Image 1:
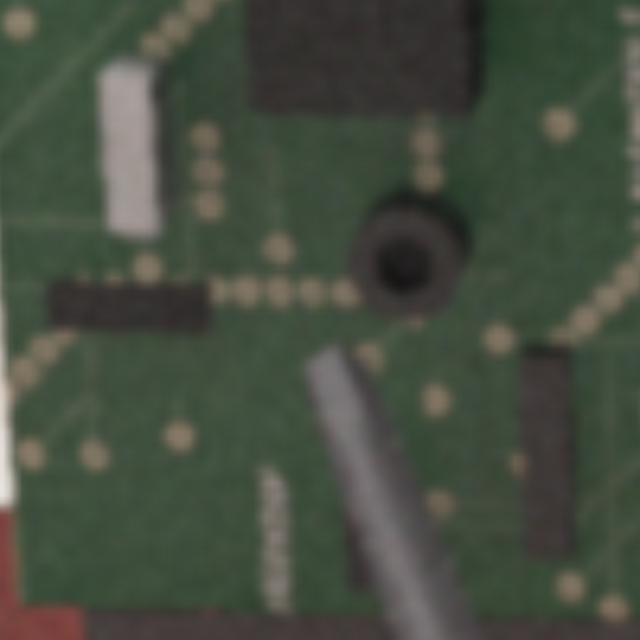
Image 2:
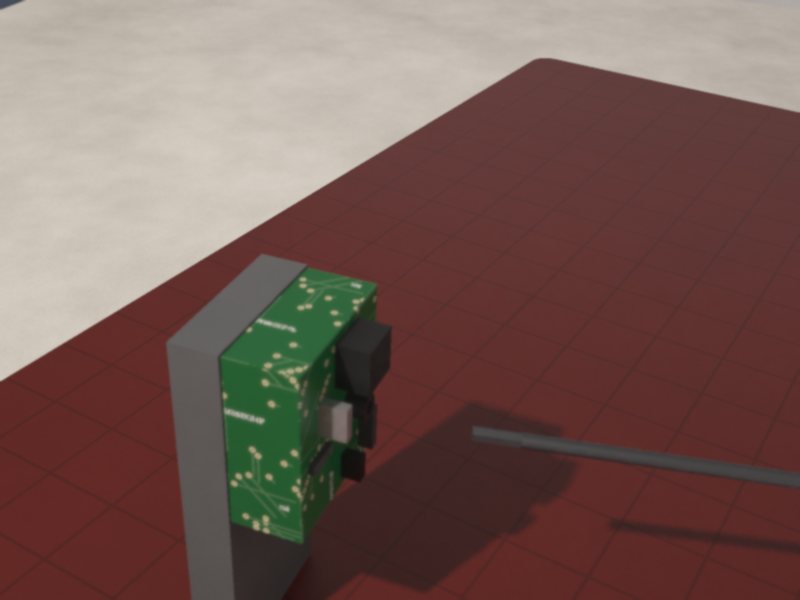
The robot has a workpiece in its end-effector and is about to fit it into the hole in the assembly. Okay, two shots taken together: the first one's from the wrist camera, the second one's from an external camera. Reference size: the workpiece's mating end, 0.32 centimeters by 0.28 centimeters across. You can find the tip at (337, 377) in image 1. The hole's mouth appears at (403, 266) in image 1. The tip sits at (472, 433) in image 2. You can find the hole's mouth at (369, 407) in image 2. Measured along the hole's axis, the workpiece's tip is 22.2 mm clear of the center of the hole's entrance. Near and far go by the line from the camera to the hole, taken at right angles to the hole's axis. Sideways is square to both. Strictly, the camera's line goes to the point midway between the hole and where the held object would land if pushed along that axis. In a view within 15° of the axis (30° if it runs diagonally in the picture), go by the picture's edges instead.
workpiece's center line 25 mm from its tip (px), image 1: (416, 582)
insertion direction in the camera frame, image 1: [0.00, -0.40, 0.92]
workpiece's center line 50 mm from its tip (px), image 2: (719, 469)
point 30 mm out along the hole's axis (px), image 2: (508, 445)
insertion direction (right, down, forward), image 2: [-0.93, -0.22, 0.29]
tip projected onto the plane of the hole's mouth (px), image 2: (369, 405)
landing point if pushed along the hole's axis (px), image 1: (405, 256)

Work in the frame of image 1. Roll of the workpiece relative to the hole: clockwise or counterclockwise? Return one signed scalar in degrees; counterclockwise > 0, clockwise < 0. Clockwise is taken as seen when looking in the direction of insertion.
-0.1

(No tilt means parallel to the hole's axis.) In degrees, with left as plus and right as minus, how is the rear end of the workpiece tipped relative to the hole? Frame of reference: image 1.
-16.1°

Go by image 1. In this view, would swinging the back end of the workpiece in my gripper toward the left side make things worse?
No

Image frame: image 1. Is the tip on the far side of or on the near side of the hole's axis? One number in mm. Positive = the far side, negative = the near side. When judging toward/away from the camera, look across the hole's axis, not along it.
0

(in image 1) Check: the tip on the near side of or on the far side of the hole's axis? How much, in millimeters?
0 mm

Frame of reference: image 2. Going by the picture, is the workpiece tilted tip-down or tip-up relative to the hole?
tip-down

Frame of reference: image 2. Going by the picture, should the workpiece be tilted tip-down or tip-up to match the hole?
tip-up
